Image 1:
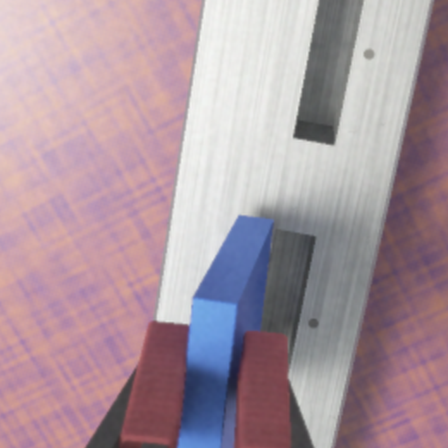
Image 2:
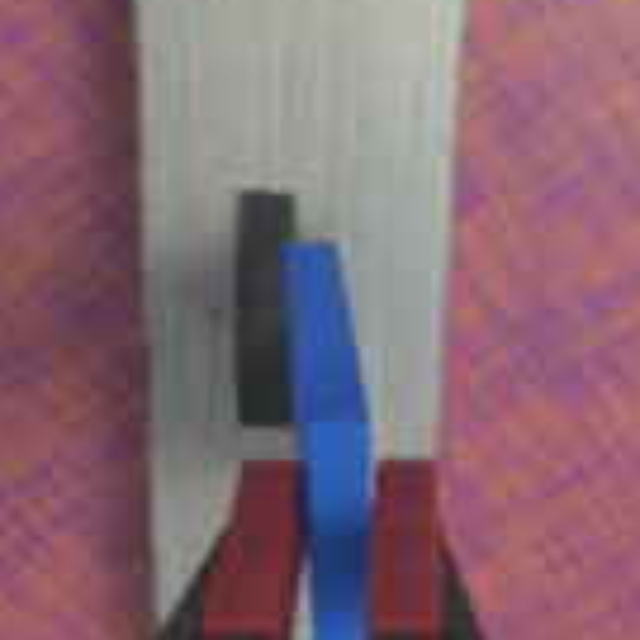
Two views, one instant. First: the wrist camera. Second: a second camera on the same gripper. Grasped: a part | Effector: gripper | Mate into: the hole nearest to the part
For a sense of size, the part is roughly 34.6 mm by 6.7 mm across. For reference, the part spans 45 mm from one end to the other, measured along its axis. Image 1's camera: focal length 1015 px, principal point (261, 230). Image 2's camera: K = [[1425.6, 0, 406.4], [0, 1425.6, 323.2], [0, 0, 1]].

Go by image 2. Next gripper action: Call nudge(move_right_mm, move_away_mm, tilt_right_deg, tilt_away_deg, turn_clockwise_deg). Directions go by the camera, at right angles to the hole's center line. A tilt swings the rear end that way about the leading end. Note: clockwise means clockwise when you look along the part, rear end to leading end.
nudge(-7.2, -3.7, -4, 0, 4)
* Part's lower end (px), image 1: (246, 302)
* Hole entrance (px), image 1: (279, 316)
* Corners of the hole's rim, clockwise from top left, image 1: (275, 228), (316, 236), (283, 400), (244, 393)
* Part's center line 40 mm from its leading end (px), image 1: (209, 392)
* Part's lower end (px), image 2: (315, 360)
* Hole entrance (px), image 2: (265, 314)
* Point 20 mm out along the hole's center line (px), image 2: (258, 384)
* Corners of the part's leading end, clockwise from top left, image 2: (284, 243), (336, 240), (344, 466), (296, 470)
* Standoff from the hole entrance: 5.5 mm
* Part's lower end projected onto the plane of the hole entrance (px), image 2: (316, 341)
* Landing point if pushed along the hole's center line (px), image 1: (248, 292)
